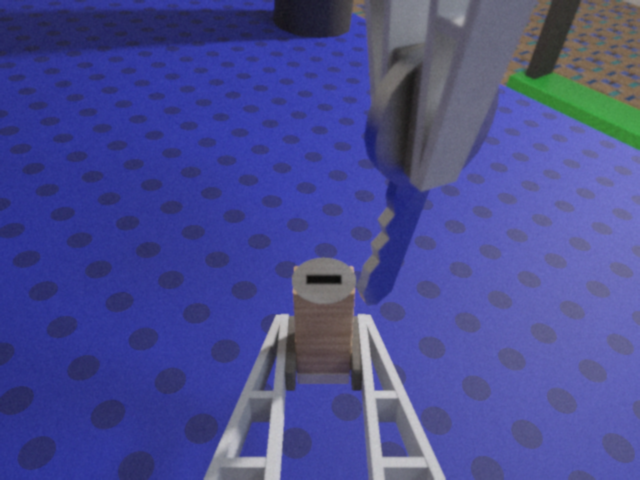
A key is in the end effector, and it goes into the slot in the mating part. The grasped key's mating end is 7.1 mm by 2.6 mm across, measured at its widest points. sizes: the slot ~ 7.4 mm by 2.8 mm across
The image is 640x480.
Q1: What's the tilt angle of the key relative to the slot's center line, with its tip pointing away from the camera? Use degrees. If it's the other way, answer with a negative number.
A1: -10

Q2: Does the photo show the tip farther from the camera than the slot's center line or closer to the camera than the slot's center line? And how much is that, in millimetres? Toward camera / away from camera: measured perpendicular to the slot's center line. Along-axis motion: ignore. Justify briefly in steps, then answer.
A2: Tip at (368, 301), slot at (323, 279)
Gap along the axis ≈ 0.5 mm
Pushed straight in, it lands at (368, 302)
Its miss has a component of 20.7 px closer to the camera
Scale that way ≈ 3.64 px/mm
Offset = 20.7 / 3.64 = 5.7 mm
So: closer, 5.7 mm

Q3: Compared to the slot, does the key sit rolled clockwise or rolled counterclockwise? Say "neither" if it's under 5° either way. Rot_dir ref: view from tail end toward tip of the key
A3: counterclockwise

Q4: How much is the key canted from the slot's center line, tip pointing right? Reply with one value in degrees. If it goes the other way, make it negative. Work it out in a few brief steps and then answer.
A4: Tip at (368, 301)
20 mm back along its center line: (399, 212)
If it were straight, that would be at (376, 220)
The difference has a component of 24.7 px right
At about 5.85 px/mm, that's 24.7 / 5.85 = 4.2 mm
Its tail end leans asin(4.2 / 20) = 12° that way, so its tip points left
So: -12

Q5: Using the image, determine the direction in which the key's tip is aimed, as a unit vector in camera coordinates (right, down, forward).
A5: [-0.22, 0.83, 0.51]

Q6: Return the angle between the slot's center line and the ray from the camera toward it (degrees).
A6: 45°
